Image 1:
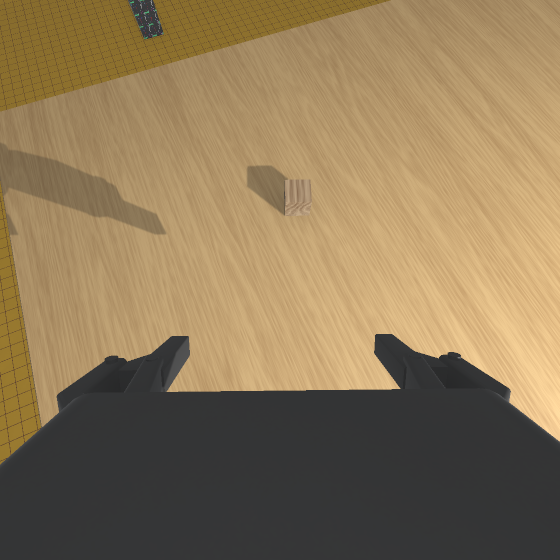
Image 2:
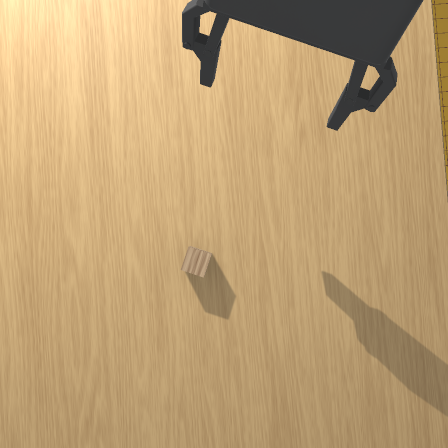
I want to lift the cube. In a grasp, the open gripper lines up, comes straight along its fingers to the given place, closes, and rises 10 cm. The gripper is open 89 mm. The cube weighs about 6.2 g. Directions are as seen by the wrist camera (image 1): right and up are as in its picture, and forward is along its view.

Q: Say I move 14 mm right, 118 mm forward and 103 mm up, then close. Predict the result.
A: It's held firmly, and lifts cleanly.

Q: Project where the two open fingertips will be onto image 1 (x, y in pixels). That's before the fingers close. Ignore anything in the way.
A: [246, 198] and [348, 197]

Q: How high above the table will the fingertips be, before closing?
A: 9 mm
